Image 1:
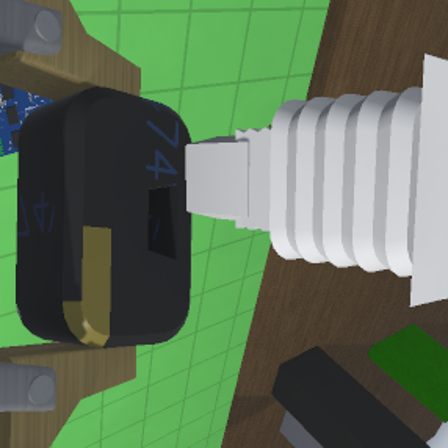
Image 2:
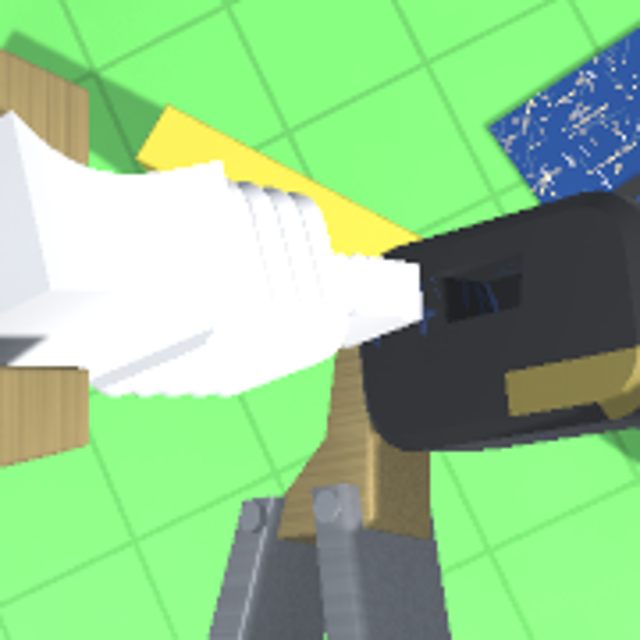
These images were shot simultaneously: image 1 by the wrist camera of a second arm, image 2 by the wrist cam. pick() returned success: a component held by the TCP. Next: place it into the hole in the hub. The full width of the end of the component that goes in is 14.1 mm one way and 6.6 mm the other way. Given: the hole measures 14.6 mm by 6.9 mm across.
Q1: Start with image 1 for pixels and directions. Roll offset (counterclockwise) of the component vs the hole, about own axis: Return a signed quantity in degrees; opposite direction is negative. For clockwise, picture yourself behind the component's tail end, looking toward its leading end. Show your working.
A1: Across its leading end, its midline runs from (200, 139) to (200, 216)
Matched to the hole, that would run from (204, 139) to (196, 215)
So it's rolled about 8° counterclockwise
Final answer: 8
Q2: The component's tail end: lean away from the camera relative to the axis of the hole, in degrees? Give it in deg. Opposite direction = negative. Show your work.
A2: If it were straight, the component would be seen about 43° from end-on
It's seen about 39° from end-on
Its tail end leans 43 - 39 = 4° closer to the camera, so its leading end points farther from the camera
Final answer: -4
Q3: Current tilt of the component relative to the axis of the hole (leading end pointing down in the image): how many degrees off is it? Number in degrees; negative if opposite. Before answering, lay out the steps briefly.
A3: Leading end at (200, 178)
30 mm back along its center line: (340, 181)
If it were straight, that would be at (348, 153)
The difference has a component of 26.7 px down in the image
At about 7.43 px/mm, that's 26.7 / 7.43 = 3.6 mm
Its tail end leans asin(3.6 / 30) = 7° that way, so its leading end points up in the image
Final answer: -7
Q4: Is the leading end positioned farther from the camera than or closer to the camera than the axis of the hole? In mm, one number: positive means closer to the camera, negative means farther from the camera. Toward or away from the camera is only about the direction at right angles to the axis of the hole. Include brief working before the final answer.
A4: Image 1: leading end at (200, 178), hole at (162, 220)
Image 2: leading end at (380, 308), hole at (479, 289)
Let g be the gap along the axis, d the offset away from image 1's camera, and s the offset downward in image 1
s ≈ -6.7 mm
In image 1 it looks 7.1 mm out along the axis: 0.63 g + 0.78 d + 0.04 s = 7.1
In image 2 it looks 4.2 mm across the axis (down is positive): -0.86 d - 0.51 s = 4.2
Solving: g = 12.8 mm, d = -0.9 mm
Final answer: 0.9
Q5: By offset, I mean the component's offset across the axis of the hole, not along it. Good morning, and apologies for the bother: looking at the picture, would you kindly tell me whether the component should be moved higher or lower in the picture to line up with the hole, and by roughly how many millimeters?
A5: Lower, by 6.7 mm
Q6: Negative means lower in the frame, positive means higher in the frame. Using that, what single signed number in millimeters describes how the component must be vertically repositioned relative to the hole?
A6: -6.7 mm
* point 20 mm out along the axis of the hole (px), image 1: (238, 213)
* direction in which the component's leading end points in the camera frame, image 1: [-0.69, -0.14, 0.71]
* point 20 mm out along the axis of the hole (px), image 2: (381, 275)
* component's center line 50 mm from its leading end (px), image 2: (102, 280)
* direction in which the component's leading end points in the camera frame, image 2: [0.56, 0.00, 0.83]
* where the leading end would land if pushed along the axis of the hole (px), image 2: (442, 315)
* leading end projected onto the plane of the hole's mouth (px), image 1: (153, 185)
